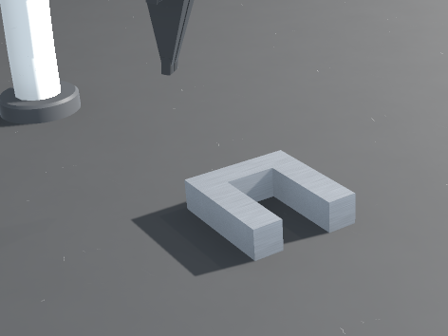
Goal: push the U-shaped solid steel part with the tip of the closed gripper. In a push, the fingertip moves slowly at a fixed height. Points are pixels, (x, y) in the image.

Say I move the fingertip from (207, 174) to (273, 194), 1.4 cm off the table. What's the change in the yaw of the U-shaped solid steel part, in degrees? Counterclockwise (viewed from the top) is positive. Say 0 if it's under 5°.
-7
